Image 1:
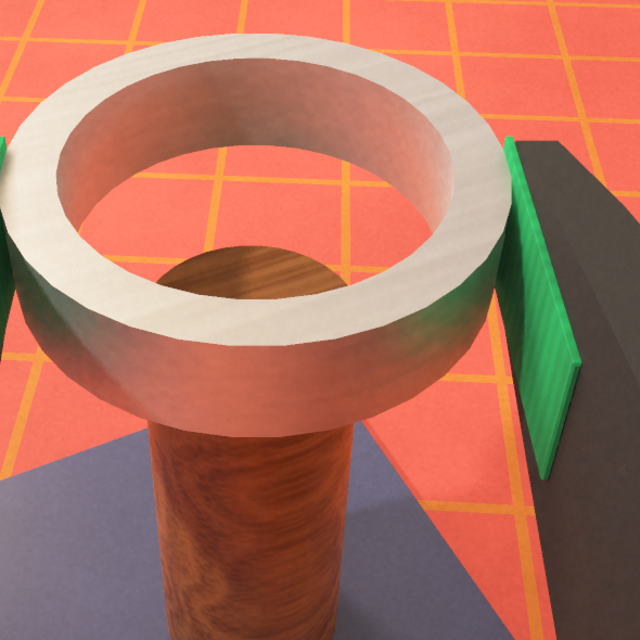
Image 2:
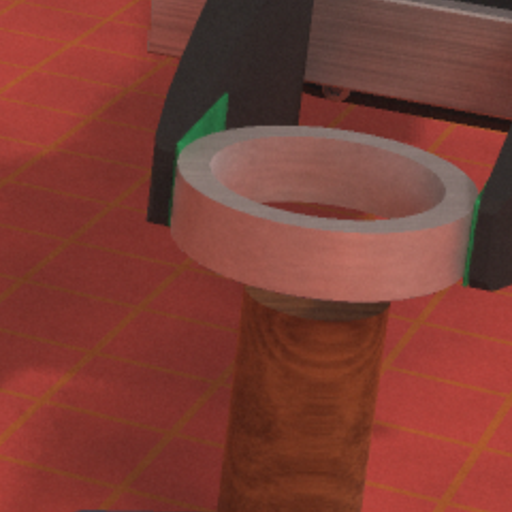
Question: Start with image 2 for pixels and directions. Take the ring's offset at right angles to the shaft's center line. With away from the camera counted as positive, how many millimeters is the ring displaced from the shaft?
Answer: -0.7 mm
